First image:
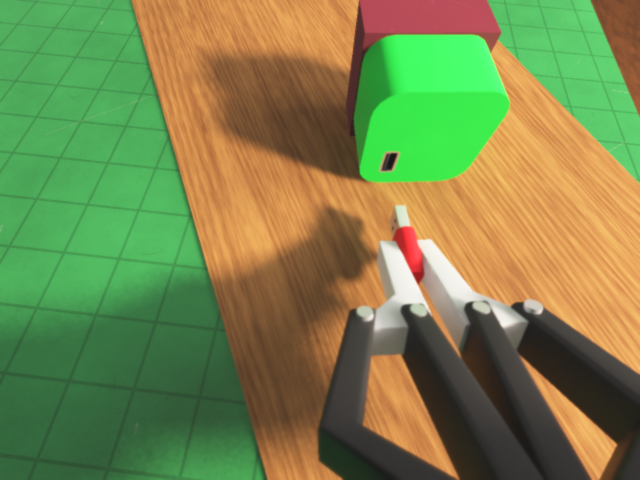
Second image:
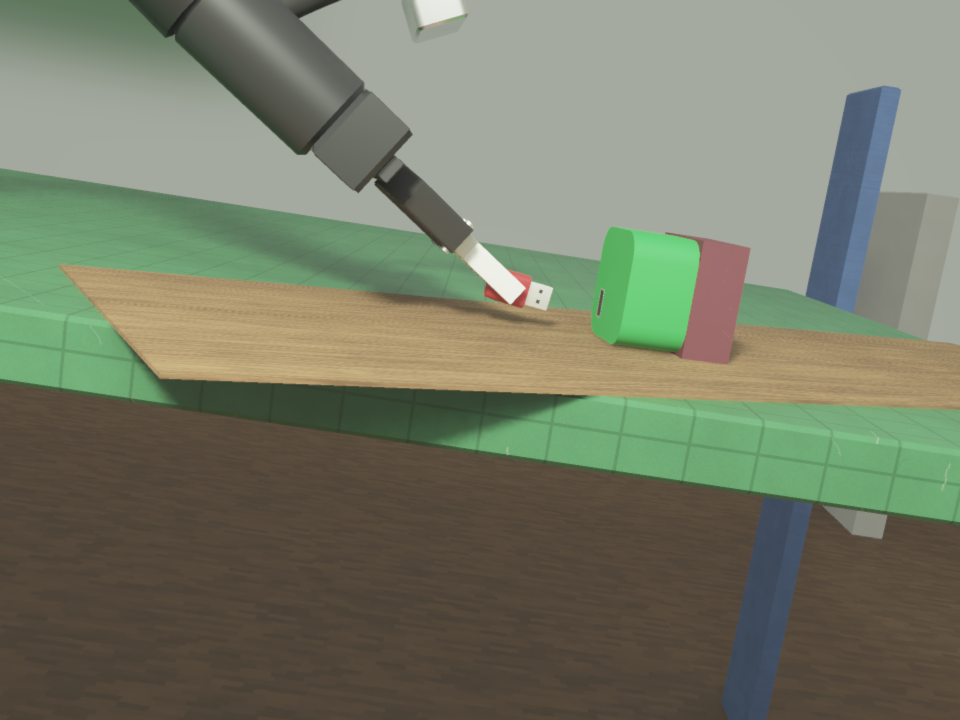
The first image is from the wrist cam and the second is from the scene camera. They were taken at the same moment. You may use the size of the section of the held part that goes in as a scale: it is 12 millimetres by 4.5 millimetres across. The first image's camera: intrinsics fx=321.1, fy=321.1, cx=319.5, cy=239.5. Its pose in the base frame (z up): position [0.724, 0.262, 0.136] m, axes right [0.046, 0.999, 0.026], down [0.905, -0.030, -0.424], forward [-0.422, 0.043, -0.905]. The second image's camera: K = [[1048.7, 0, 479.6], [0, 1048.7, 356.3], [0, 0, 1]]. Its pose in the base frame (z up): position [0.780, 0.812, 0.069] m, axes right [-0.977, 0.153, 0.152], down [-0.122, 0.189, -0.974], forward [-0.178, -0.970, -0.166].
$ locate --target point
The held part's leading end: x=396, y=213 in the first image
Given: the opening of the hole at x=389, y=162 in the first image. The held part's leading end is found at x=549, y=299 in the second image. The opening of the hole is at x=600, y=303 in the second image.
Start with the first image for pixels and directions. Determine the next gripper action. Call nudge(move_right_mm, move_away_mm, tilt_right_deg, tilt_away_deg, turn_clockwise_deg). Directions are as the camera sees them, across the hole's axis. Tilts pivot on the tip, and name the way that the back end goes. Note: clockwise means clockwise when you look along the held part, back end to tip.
nudge(0.5, -1.5, -2, 8, 0)
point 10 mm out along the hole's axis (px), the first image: x=392, y=180
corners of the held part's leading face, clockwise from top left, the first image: x=394, y=205, x=405, y=204, x=398, y=221, x=389, y=222
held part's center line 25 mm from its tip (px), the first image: x=408, y=264
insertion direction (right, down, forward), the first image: [-0.05, -0.91, 0.42]
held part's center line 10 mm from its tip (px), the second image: x=530, y=293
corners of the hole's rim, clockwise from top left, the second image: x=601, y=289, x=603, y=291, x=599, y=316, x=596, y=314
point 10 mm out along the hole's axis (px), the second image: x=581, y=300
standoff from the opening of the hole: 26.7 mm
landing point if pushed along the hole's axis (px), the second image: x=599, y=306
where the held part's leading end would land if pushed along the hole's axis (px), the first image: x=388, y=164
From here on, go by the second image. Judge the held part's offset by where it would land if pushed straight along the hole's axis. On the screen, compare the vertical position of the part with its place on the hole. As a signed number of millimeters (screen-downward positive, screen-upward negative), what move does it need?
-1.6 mm
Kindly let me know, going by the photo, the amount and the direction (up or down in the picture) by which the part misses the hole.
Down, 1.6 mm
